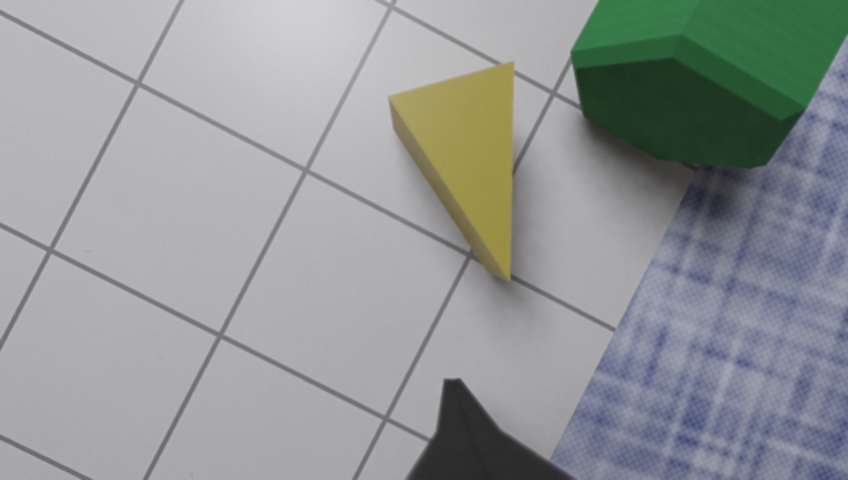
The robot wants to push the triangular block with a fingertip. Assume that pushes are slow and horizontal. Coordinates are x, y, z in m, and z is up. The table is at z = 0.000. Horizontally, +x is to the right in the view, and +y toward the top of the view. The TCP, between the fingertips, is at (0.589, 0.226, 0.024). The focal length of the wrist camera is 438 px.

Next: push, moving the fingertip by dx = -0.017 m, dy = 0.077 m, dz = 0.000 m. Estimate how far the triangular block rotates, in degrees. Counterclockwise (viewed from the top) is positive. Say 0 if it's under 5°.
-8

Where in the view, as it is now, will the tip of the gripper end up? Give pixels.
(386, 110)

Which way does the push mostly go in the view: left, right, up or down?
up

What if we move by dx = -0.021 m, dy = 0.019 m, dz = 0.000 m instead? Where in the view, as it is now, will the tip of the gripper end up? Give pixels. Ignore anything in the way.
(372, 330)
